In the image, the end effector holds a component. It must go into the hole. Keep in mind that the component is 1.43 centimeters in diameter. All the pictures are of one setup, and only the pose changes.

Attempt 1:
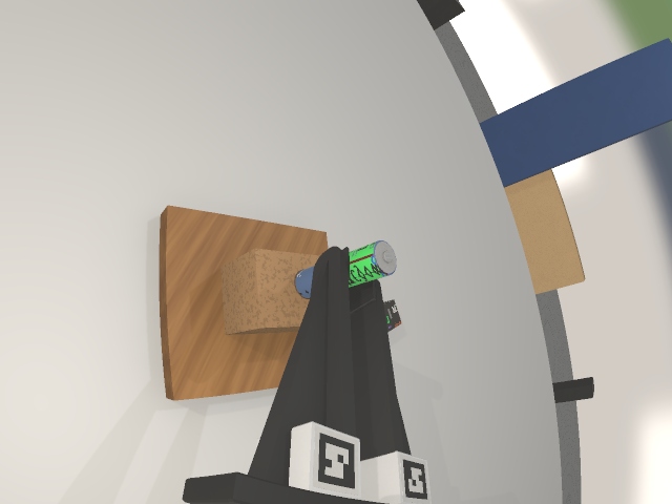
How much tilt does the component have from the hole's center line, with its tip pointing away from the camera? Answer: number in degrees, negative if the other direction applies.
0
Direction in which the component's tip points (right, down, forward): [-0.68, 0.27, 0.68]

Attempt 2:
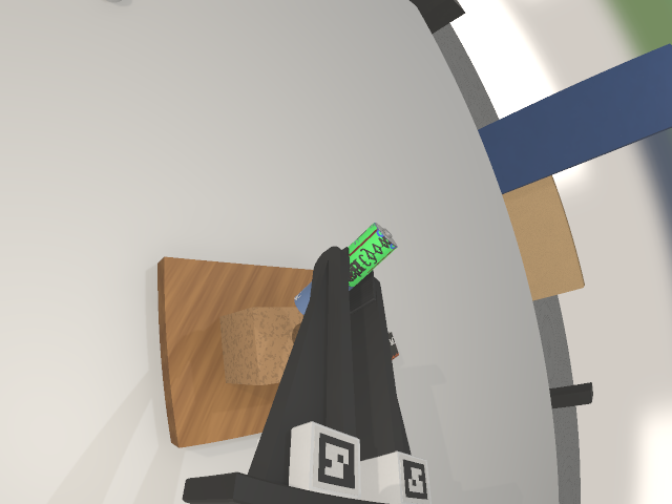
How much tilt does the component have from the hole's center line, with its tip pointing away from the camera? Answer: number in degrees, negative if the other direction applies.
-21
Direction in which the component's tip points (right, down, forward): [-0.70, 0.67, 0.26]

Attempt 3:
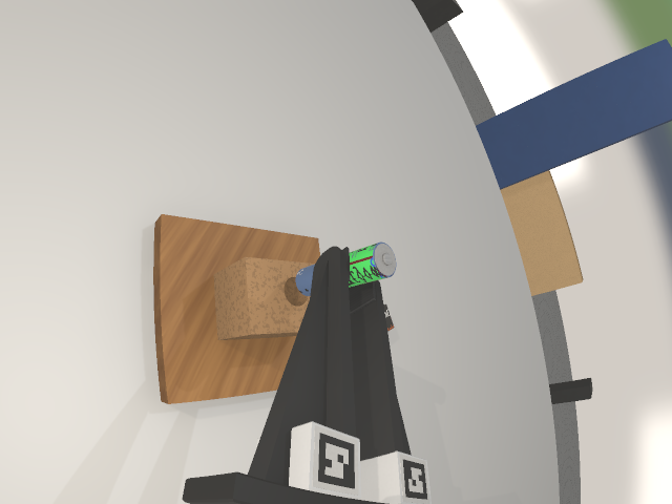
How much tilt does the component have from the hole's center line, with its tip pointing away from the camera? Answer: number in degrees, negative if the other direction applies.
2
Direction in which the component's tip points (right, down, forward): [-0.67, 0.24, 0.70]

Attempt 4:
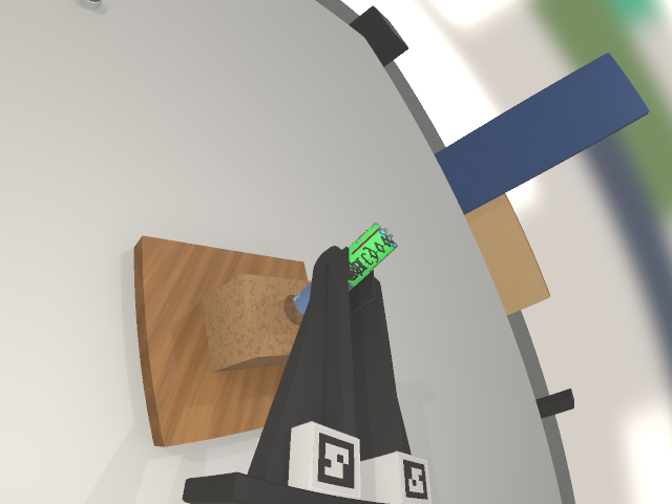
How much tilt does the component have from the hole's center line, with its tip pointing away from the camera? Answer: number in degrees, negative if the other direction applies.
-22
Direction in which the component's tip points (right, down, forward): [-0.72, 0.67, 0.16]

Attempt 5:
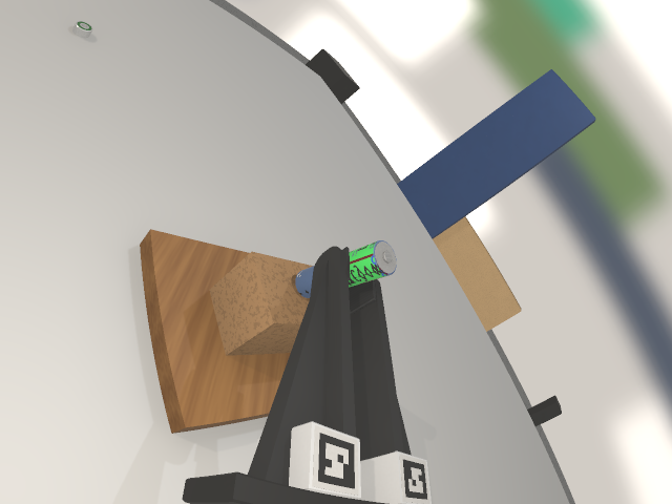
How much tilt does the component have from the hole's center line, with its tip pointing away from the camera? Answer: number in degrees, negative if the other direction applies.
19
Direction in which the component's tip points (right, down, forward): [-0.68, 0.27, 0.68]

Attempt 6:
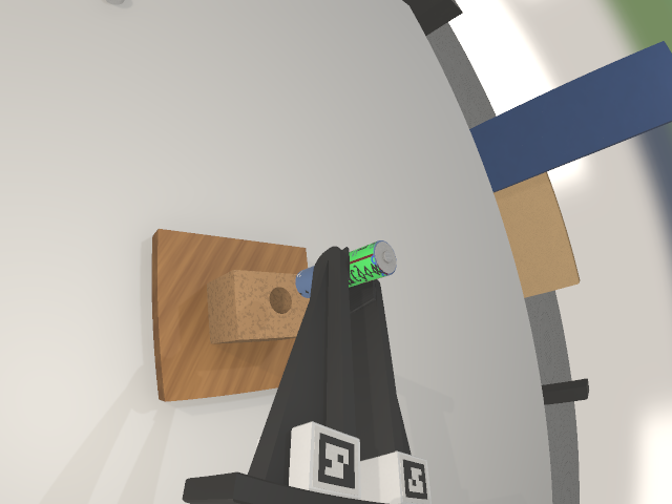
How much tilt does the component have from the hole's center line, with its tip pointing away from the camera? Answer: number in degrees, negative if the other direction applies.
0
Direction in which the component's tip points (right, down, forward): [-0.68, 0.27, 0.68]

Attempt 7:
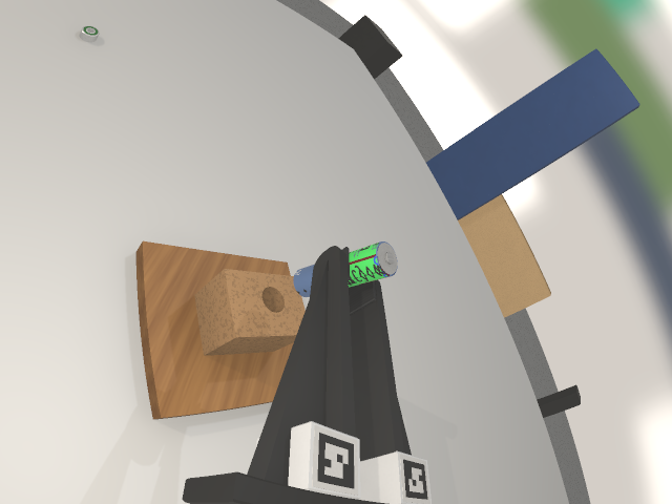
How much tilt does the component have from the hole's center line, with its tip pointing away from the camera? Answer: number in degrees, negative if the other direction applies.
8
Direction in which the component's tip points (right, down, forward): [-0.72, 0.25, 0.65]

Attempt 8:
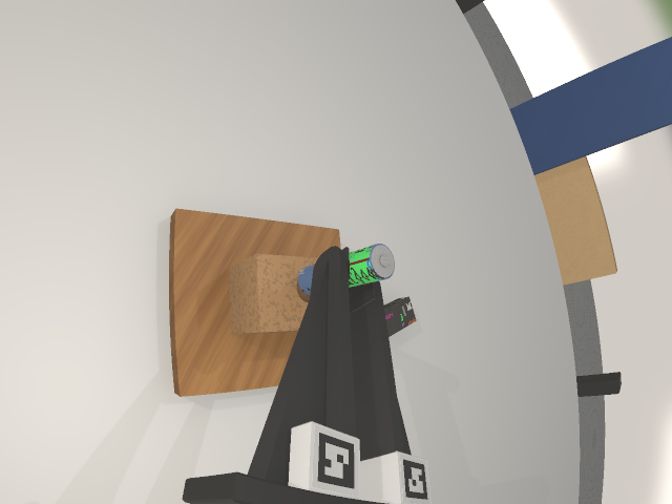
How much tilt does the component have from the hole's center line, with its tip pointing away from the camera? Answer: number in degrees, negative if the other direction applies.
-1
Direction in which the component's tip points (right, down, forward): [-0.63, 0.21, 0.75]
